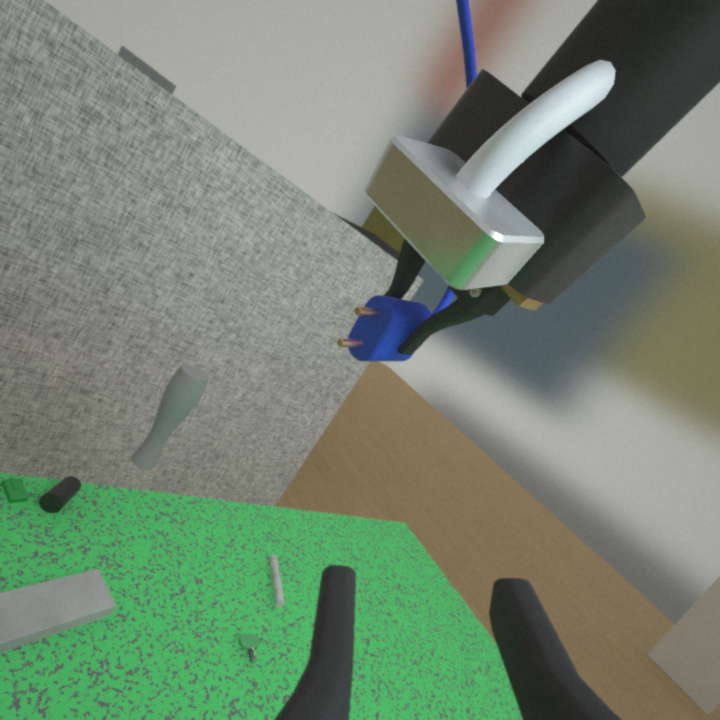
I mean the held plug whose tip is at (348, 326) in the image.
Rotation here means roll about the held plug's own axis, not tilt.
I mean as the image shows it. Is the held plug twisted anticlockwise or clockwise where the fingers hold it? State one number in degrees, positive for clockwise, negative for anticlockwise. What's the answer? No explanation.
-12

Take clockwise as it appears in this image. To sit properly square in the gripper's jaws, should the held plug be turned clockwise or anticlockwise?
clockwise
